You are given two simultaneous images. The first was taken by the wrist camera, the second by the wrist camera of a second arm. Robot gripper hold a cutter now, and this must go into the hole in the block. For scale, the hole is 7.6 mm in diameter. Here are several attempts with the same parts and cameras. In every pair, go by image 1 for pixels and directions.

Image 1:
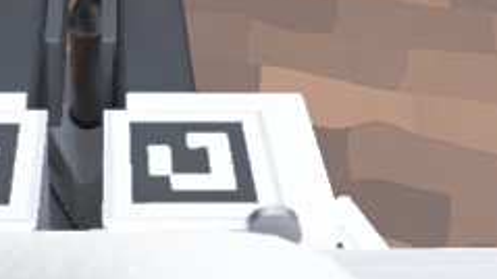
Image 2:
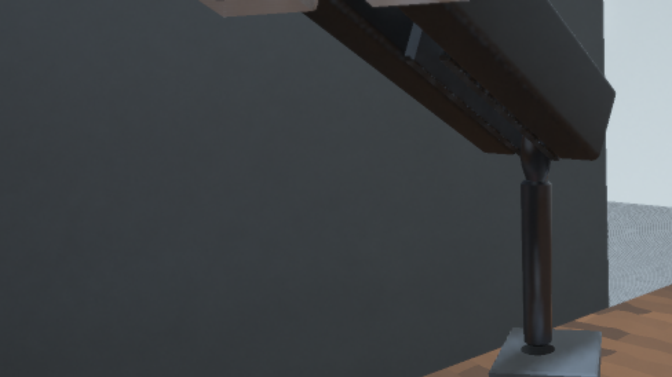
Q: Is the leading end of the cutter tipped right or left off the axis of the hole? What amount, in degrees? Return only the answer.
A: 0°
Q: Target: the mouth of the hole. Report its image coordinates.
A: x=87, y=111
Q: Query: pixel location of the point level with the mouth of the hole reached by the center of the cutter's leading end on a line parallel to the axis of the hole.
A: x=87, y=111
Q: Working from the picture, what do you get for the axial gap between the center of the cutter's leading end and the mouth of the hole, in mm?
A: 1.5 mm

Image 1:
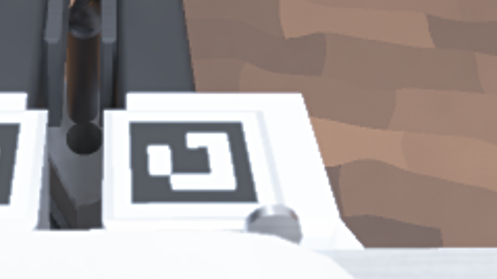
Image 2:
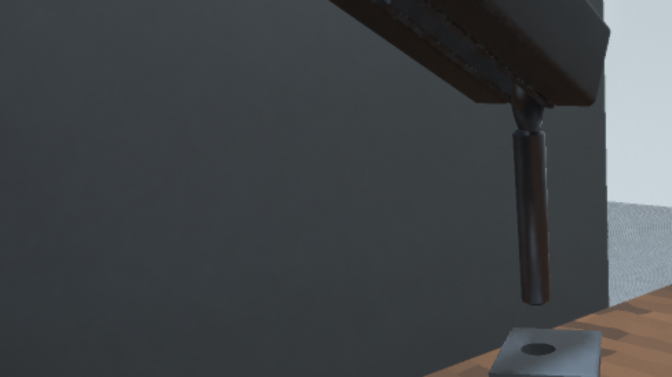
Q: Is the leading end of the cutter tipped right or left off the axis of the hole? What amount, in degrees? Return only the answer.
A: Left, 1°
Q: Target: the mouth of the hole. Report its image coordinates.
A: x=84, y=138
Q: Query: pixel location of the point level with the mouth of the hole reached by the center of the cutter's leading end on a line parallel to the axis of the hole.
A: x=83, y=138
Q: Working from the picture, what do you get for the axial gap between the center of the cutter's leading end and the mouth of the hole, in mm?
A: 10.7 mm

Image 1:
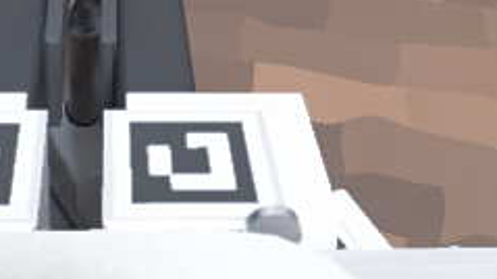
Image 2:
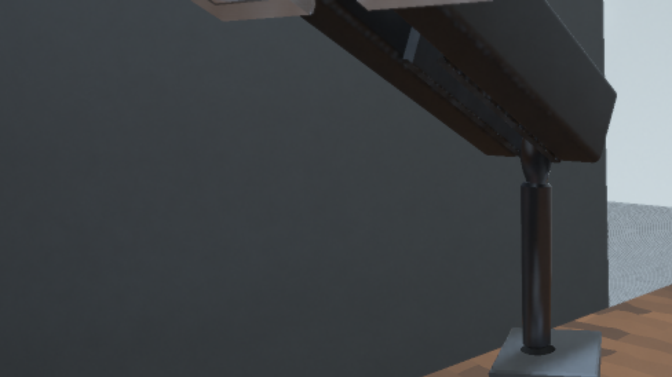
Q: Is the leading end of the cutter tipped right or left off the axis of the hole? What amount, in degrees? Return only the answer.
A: 0°
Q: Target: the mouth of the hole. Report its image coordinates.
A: x=83, y=109
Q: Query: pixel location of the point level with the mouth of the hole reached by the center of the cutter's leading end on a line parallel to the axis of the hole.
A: x=84, y=112
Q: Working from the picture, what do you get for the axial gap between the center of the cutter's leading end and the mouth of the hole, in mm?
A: 1.1 mm

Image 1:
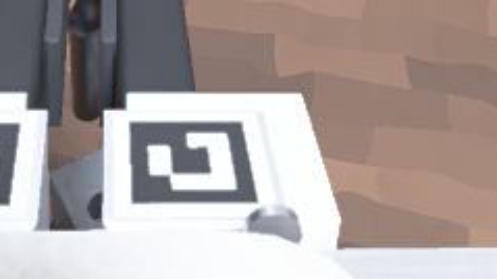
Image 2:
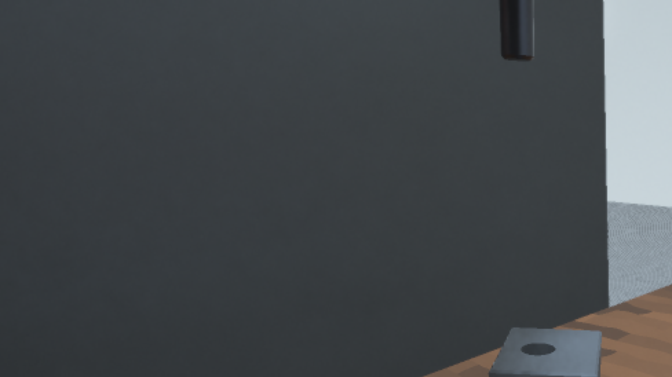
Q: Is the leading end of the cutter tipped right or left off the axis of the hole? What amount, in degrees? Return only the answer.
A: 0°
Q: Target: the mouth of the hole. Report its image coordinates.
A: x=103, y=207
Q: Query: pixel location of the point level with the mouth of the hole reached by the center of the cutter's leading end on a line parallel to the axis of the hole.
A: x=88, y=208
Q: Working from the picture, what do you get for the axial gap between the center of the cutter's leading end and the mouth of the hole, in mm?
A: 56.1 mm

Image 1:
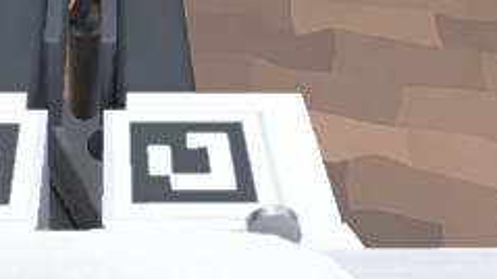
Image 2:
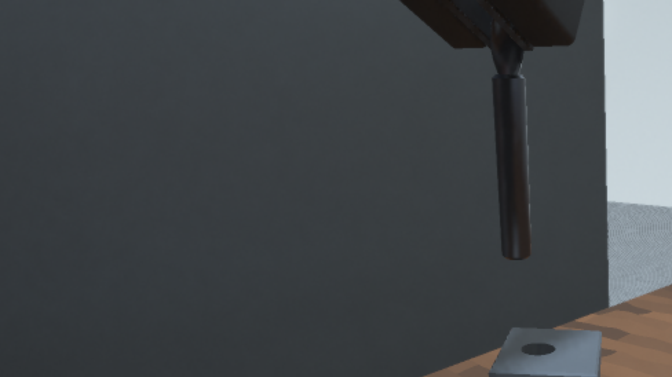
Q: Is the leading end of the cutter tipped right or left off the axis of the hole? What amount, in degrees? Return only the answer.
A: Left, 1°
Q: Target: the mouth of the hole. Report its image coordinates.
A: x=104, y=145
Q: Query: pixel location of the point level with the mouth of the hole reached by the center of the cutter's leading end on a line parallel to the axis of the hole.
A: x=85, y=151
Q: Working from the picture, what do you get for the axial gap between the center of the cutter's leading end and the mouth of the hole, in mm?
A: 19.8 mm
